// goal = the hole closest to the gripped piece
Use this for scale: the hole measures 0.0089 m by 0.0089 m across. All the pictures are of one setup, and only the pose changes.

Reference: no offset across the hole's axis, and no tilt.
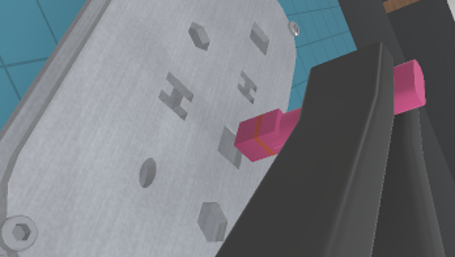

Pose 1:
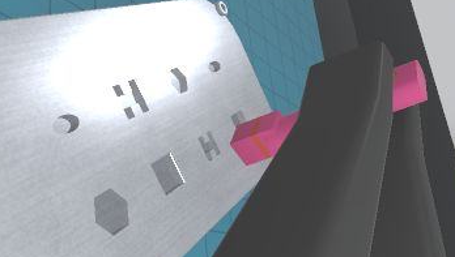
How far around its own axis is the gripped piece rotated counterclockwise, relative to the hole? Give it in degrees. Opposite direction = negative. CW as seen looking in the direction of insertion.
21.9
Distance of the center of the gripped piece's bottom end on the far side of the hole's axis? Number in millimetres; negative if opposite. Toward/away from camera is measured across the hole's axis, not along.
3.1
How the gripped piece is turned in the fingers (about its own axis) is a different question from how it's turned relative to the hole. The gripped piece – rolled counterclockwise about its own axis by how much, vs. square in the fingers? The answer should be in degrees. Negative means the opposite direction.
-10.3
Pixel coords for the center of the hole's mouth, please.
(168, 173)
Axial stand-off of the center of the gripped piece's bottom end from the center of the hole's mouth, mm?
20.7 mm

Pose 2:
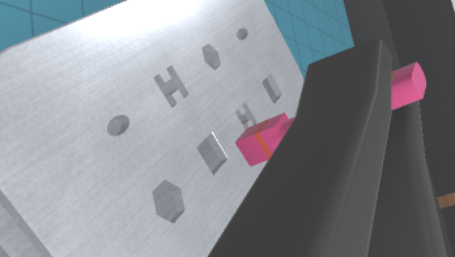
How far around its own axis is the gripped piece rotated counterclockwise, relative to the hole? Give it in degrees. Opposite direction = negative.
0.7
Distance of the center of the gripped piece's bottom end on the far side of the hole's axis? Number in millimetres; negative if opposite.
-2.3
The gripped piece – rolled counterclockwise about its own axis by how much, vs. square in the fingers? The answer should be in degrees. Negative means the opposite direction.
-22.3
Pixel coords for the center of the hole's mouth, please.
(213, 153)
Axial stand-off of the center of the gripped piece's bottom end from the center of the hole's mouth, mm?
12.6 mm

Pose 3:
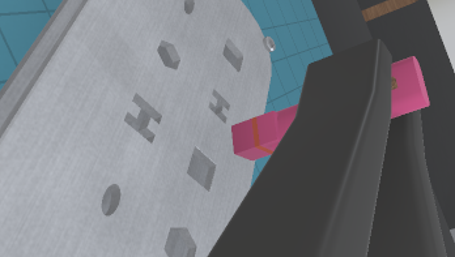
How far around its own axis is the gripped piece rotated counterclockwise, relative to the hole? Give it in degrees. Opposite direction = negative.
23.4
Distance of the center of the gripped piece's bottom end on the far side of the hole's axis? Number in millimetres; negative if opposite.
3.1
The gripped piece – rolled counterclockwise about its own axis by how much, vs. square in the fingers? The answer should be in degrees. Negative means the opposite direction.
23.4
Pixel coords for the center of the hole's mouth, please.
(202, 168)
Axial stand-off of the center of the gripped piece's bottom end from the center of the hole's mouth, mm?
11.2 mm

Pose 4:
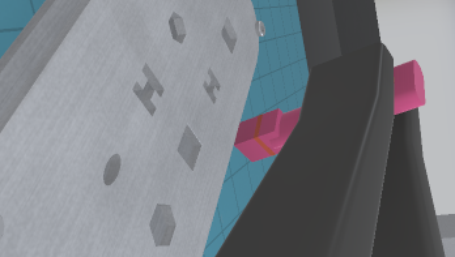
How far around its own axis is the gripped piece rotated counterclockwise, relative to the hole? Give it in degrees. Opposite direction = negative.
0.0
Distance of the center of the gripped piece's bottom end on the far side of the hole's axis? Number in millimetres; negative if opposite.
4.7
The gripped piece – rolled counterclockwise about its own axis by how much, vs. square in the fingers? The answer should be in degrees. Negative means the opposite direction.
0.0
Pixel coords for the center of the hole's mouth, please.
(190, 147)
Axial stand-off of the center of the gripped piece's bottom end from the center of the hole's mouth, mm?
12.9 mm

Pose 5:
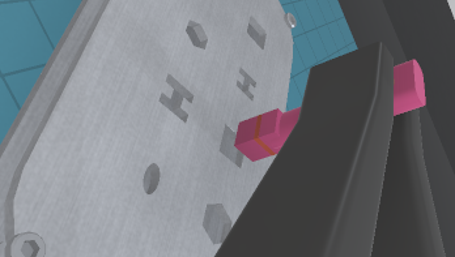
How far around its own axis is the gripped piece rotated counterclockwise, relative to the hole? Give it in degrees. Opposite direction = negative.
0.0
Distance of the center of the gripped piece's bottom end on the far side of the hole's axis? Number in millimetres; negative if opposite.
0.4
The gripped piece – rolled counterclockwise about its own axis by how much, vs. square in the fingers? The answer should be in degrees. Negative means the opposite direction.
2.8
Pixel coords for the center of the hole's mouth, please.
(233, 146)
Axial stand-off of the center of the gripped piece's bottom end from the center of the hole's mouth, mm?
3.5 mm

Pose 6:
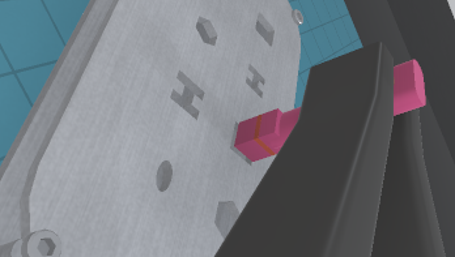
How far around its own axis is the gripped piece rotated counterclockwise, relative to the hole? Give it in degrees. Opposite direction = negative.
0.0
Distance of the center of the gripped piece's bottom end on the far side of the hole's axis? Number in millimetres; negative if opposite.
0.2
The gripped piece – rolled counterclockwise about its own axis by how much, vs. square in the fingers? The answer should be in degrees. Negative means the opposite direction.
3.1
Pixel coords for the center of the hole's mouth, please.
(243, 143)
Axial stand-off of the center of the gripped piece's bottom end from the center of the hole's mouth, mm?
0.3 mm

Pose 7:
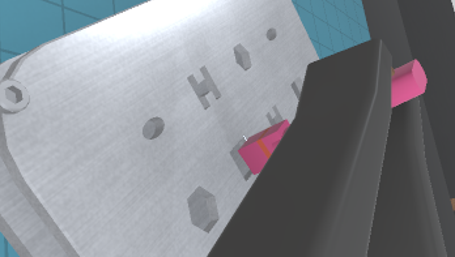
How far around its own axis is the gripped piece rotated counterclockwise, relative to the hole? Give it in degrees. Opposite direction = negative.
-1.2
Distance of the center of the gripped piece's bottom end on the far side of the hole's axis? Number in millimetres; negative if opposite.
0.5
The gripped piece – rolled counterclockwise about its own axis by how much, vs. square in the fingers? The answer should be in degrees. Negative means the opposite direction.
-25.0
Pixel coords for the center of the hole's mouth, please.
(245, 158)
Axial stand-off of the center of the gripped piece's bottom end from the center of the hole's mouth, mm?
1.5 mm
